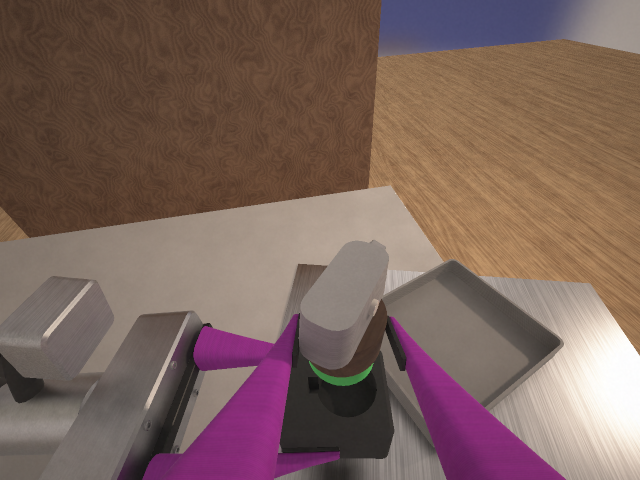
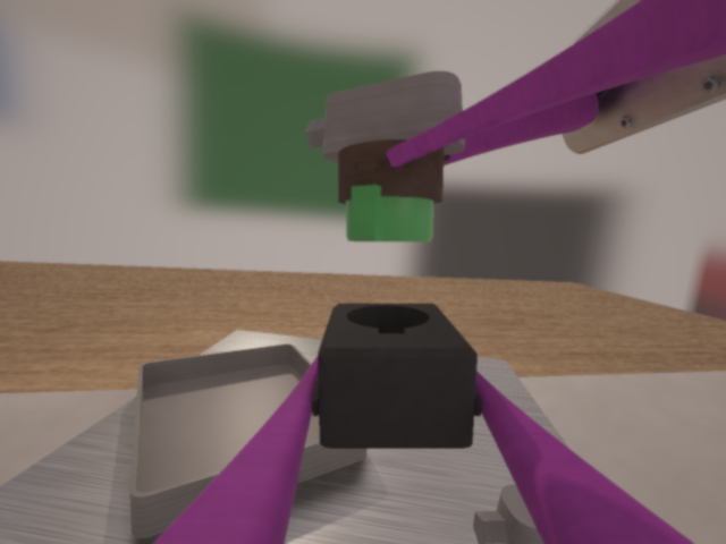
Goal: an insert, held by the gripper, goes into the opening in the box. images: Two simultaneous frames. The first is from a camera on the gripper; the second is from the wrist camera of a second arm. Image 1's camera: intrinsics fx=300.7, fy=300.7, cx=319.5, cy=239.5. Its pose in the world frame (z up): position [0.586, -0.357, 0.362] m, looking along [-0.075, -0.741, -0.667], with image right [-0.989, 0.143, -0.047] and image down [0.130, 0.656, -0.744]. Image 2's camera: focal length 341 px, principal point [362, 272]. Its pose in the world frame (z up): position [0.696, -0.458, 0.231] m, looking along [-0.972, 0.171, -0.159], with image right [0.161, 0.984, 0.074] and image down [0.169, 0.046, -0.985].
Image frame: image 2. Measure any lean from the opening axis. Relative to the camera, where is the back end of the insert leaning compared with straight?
Away from the camera
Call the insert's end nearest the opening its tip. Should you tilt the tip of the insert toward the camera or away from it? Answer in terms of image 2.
away
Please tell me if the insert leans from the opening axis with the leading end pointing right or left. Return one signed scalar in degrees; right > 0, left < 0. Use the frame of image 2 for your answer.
0
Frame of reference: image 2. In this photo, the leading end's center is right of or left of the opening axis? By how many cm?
right, 0.01 cm
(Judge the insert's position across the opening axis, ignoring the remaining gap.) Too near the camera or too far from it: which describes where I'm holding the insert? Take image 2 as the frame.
Too near the camera.
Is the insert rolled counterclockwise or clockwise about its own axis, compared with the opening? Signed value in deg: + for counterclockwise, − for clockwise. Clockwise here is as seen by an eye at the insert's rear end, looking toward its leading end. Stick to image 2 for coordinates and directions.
-27
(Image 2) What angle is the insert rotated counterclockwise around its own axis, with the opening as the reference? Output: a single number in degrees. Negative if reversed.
-27
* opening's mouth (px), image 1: [346, 385]
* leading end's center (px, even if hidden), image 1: [340, 354]
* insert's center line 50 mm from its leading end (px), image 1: [348, 282]
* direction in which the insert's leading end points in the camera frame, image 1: [-0.02, 0.79, 0.62]
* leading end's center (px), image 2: [388, 241]
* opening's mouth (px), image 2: [387, 315]
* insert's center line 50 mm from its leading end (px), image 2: [390, 101]
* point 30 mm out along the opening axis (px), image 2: [388, 239]
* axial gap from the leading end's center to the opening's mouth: 2.94 cm
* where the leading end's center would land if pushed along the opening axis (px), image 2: [387, 318]
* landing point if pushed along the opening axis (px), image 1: [340, 384]
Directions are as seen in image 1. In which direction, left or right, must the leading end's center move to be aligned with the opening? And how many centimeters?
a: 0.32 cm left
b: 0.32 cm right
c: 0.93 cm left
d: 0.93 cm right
b
